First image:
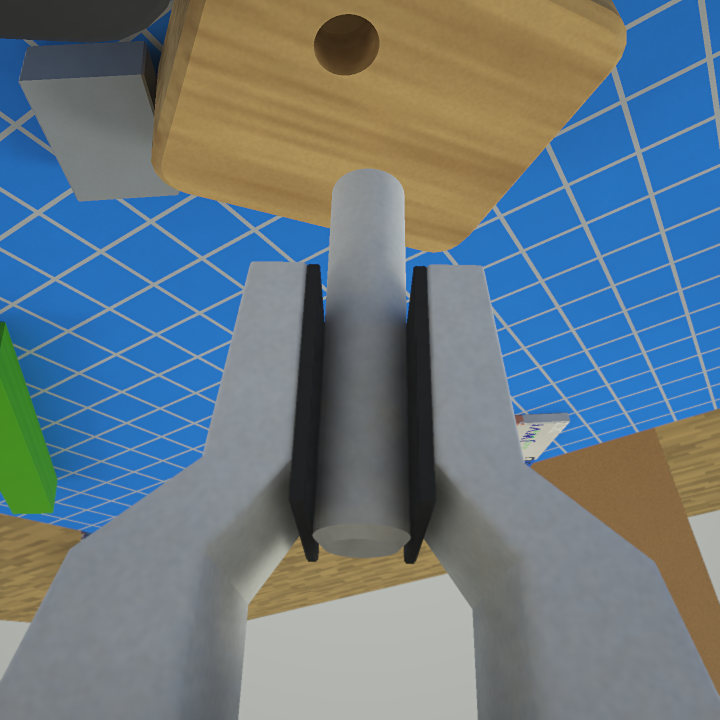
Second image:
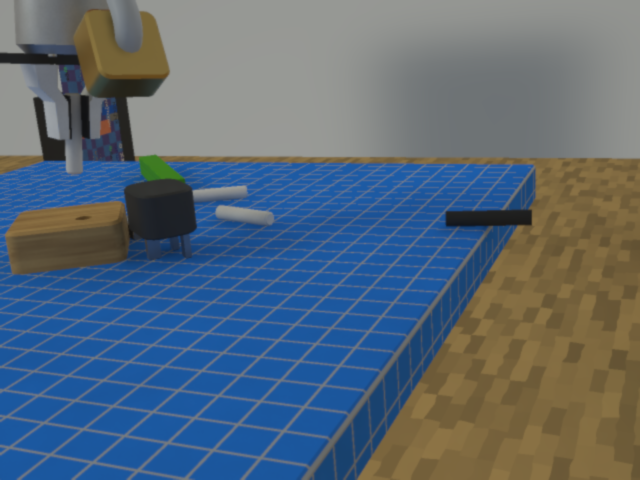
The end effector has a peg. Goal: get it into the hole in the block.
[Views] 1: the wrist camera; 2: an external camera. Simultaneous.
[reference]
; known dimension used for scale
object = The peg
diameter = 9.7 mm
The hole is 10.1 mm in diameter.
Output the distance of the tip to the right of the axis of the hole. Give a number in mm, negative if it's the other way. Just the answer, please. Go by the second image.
-1.1

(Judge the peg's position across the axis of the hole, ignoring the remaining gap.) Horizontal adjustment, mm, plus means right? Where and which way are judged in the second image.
1.1 mm

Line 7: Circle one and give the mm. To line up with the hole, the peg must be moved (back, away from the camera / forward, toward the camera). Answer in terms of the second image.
Forward, toward the camera, 2.6 mm

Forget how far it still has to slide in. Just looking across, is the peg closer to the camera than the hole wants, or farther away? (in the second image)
farther away

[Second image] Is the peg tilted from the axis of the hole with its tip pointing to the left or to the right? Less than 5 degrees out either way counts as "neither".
left

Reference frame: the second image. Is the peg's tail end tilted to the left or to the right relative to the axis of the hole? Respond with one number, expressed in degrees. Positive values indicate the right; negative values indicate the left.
+7

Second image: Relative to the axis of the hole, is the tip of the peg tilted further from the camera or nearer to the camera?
nearer

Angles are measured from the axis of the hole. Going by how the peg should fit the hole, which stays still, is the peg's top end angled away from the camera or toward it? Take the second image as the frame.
The top end is angled 3 degrees away from the camera.
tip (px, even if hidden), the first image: (368, 189)
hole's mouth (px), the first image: (346, 46)
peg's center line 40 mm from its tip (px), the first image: (362, 469)
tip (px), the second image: (74, 173)
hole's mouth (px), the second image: (83, 217)
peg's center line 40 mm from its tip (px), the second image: (72, 107)
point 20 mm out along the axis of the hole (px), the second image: (78, 186)
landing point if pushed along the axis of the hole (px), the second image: (81, 217)
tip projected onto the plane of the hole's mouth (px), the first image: (348, 62)
